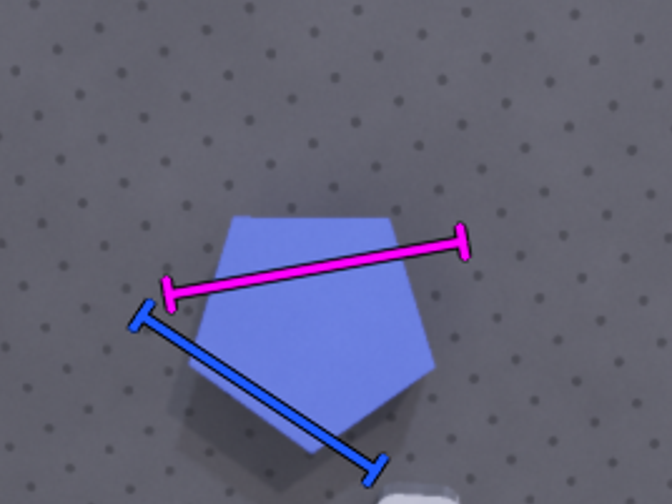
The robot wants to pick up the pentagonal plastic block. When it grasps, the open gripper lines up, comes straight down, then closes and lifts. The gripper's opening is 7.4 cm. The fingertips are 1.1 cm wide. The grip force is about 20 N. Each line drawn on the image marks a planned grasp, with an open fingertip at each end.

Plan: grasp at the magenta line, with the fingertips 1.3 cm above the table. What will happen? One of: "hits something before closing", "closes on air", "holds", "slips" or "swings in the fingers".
holds
